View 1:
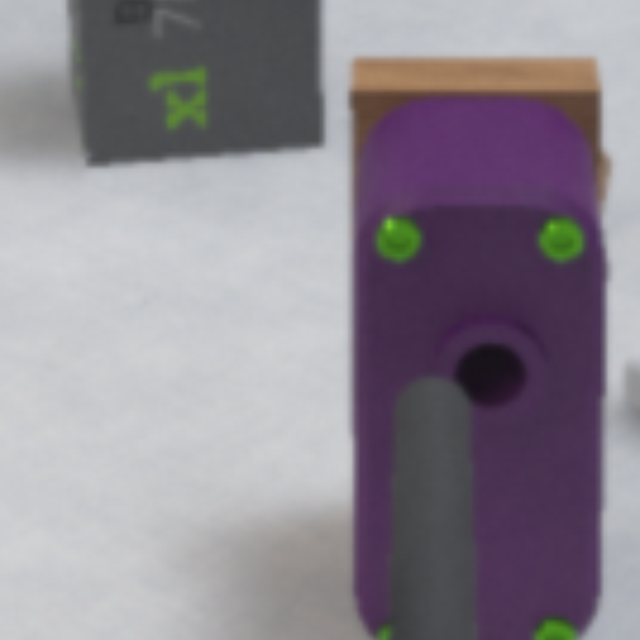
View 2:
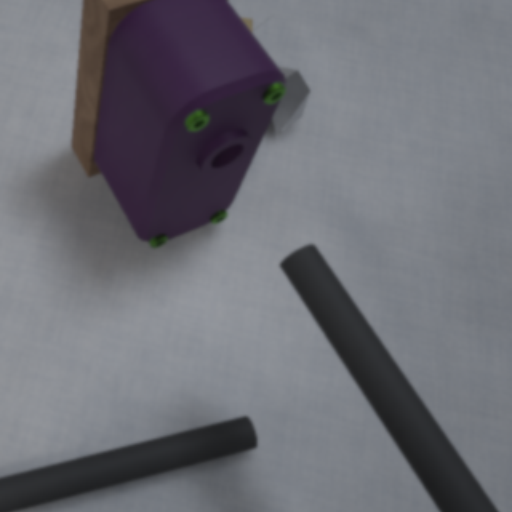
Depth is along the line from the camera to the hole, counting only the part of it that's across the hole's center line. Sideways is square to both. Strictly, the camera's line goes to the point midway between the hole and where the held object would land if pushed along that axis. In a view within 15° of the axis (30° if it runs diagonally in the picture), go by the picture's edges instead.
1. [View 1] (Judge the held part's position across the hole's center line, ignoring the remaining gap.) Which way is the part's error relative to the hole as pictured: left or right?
Left
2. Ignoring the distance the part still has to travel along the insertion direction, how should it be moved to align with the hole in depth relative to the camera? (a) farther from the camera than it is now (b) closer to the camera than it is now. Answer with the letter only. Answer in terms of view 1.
a
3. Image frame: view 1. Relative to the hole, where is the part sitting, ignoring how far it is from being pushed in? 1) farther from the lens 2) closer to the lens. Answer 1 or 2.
2
